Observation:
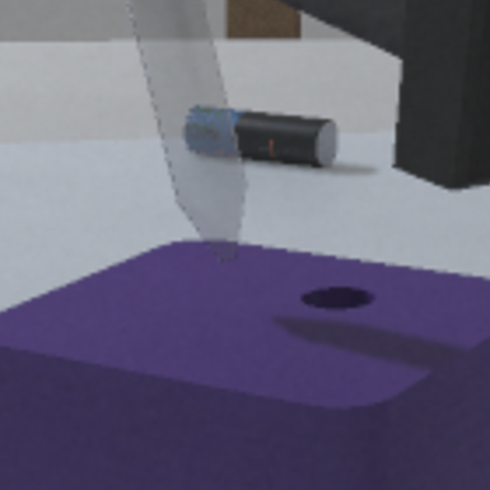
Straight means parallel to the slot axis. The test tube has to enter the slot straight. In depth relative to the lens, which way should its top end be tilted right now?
Toward the lens

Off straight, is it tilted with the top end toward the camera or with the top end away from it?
Top away

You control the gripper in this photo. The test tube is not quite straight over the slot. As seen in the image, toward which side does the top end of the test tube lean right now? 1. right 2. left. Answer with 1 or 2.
2

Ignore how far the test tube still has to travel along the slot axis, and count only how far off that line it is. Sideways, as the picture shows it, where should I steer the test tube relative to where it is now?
Further right

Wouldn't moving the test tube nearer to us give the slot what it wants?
No

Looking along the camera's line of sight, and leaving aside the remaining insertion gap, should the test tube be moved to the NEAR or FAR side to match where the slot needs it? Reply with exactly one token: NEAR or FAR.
FAR
